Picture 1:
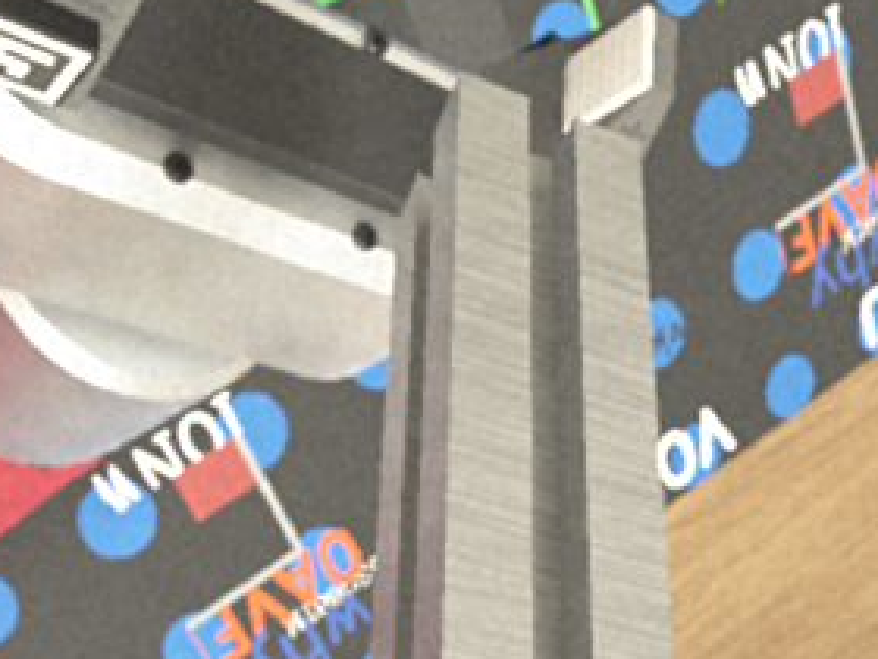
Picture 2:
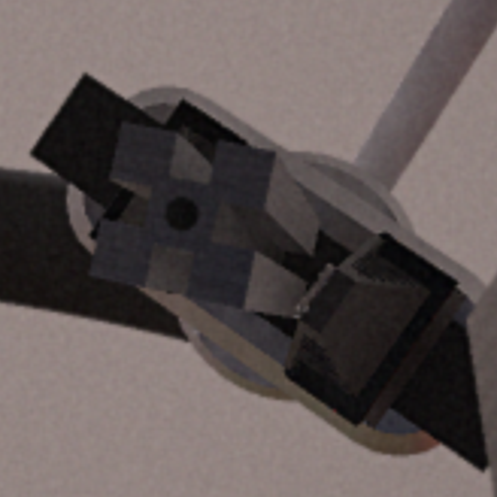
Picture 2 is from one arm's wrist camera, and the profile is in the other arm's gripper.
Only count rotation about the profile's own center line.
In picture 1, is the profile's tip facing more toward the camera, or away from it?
away
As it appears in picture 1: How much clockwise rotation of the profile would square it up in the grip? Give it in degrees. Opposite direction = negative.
-22.9
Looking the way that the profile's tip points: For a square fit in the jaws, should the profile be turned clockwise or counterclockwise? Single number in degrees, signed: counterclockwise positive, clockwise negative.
+22.9
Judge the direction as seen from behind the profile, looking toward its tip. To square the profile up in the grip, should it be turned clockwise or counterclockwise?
counterclockwise
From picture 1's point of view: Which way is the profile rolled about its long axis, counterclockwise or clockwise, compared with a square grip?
clockwise
